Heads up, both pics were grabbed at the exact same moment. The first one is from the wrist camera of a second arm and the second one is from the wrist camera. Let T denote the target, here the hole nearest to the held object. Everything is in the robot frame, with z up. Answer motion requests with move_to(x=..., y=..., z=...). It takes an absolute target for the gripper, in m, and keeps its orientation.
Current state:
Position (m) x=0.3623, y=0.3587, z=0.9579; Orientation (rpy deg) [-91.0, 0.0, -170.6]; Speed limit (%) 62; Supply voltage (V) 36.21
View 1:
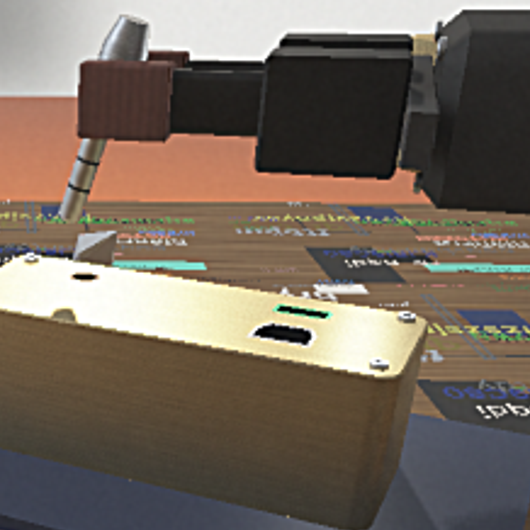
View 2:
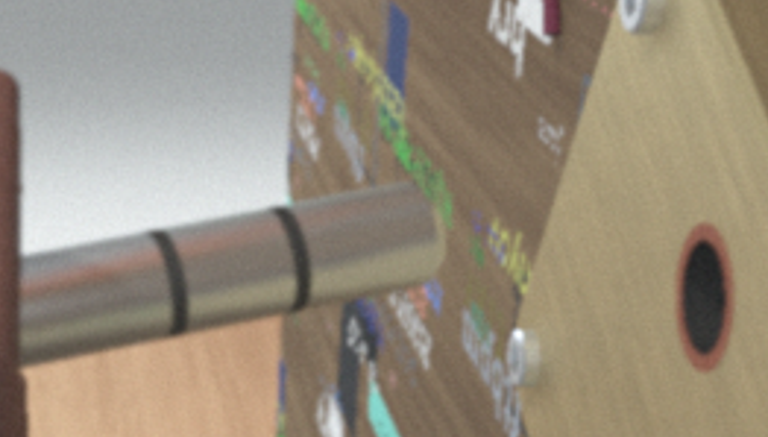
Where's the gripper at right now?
x=0.3623, y=0.3587, z=0.9579
